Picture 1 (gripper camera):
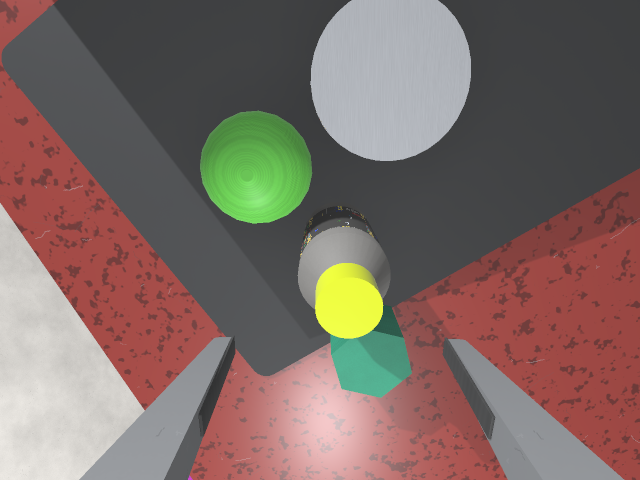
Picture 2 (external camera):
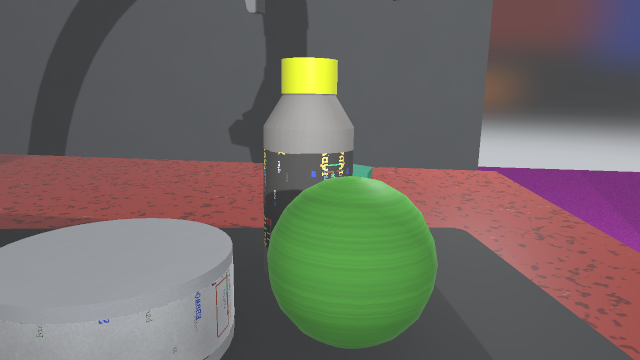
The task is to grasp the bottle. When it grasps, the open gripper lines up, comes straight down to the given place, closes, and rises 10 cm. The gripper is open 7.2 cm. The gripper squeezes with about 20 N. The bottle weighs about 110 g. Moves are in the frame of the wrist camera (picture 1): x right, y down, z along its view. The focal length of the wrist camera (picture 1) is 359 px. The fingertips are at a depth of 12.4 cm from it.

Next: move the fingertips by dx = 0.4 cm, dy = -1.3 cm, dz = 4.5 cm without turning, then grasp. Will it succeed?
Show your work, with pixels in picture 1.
Open fingertips: (266, 287) and (419, 289)
Their height above the table: 8.7 cm
Way in: clear.
The fingers overlap it by 2.3 cm from their tips.
Width at the pads: 3.2 cm
Once gripped, the pads press on it about 30° from head-on.
Weight: about 110 g
Center of mass: (340, 257), 0.1 cm horizontally from the middle of where it's gripped
The pads can hold that.
Answer: Yes.

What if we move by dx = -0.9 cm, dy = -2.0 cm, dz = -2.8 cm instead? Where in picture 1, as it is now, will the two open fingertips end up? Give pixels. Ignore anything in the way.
(178, 300) and (447, 302)

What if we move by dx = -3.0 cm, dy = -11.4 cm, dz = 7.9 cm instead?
(214, 101) and (341, 102)

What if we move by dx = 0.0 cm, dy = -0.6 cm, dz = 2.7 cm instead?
(250, 311) and (421, 312)

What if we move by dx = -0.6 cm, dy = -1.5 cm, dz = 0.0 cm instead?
(216, 301) and (424, 303)

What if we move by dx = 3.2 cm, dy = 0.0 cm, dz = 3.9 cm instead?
(325, 319) and (483, 320)

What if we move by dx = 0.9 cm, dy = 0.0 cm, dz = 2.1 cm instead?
(269, 329) and (447, 330)

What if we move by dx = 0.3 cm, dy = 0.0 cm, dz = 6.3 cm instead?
(270, 309) and (408, 310)

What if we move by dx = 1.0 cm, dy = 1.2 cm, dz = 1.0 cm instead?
(269, 369) and (462, 371)
